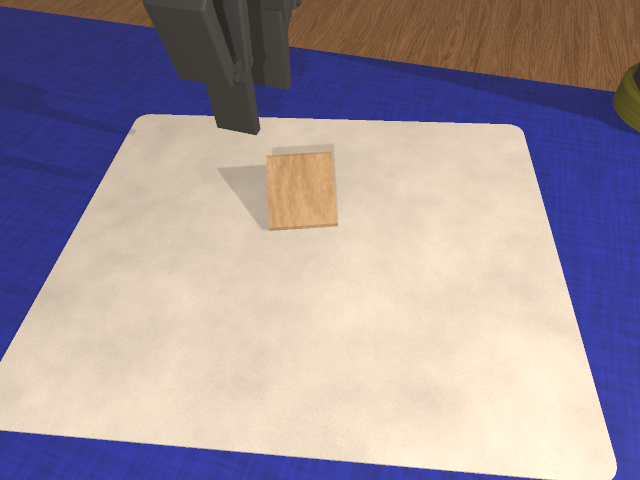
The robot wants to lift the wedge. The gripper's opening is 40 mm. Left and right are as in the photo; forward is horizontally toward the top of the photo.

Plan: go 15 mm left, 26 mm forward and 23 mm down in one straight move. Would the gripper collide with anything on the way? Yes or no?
No
